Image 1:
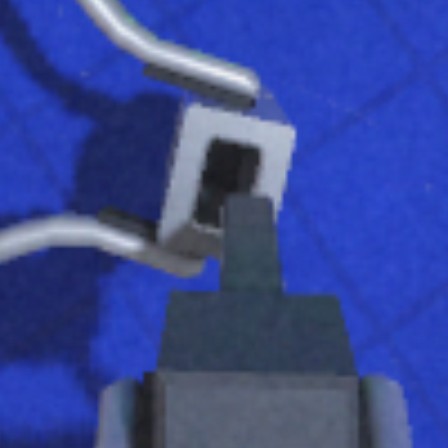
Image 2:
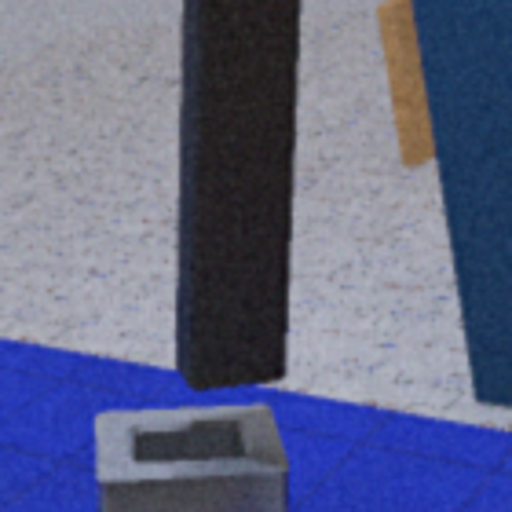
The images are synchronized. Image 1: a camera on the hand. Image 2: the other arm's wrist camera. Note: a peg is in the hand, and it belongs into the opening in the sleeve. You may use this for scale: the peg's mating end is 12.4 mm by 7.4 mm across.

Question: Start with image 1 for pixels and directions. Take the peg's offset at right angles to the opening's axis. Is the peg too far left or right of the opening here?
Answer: right

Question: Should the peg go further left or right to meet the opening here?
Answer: left

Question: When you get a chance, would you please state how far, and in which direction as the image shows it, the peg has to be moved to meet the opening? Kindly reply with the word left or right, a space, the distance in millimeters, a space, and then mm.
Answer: left 2.9 mm

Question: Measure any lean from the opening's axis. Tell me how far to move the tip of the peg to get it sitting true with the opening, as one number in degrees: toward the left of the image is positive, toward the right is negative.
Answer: 2°

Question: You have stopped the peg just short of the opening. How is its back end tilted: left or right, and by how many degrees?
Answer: Left, 2°

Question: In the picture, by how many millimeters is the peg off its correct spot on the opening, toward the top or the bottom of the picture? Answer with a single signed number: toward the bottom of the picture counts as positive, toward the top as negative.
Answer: +6.3 mm

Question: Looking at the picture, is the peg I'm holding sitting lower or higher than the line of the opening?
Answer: lower

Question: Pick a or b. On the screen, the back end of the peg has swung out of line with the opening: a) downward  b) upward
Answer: a

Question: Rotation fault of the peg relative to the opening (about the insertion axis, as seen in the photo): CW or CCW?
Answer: CCW
